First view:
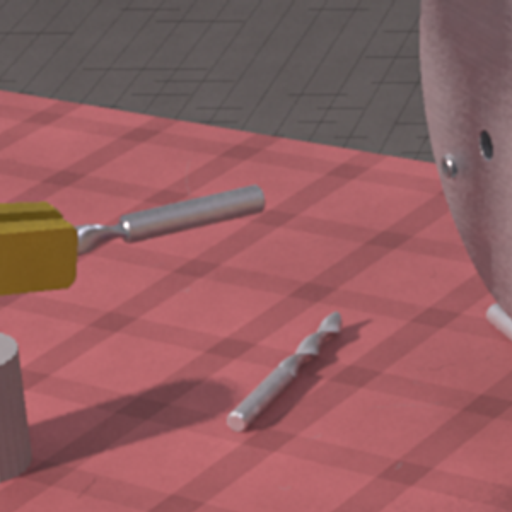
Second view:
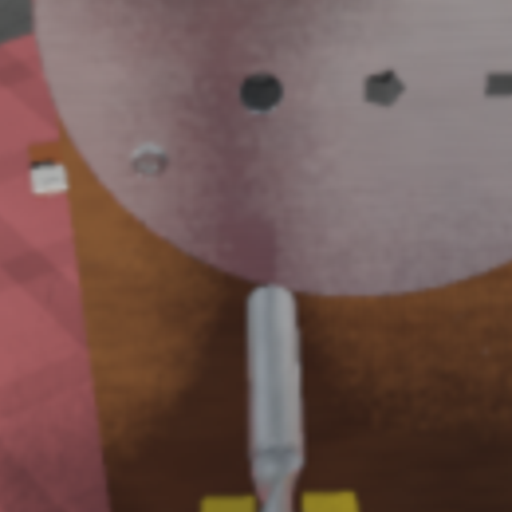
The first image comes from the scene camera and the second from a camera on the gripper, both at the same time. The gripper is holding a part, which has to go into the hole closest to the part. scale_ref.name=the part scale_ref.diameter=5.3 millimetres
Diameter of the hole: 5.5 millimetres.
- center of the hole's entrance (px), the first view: (486, 145)
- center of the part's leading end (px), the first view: (260, 198)
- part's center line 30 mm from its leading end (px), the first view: (104, 234)
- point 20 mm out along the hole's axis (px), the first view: (386, 168)
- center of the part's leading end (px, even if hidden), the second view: (271, 302)
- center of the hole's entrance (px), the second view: (261, 93)
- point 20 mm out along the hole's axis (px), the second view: (265, 179)
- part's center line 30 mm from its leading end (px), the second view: (278, 484)
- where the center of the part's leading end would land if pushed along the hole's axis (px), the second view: (262, 93)
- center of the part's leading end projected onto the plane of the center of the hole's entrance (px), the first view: (486, 145)
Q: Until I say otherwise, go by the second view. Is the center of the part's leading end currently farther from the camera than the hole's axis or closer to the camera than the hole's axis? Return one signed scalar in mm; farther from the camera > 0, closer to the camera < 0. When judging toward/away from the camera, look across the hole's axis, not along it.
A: 0
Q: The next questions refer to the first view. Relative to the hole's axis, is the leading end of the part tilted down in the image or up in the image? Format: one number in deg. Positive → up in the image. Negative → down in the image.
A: 0
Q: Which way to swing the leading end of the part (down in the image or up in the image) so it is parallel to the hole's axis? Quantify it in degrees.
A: 0 degrees
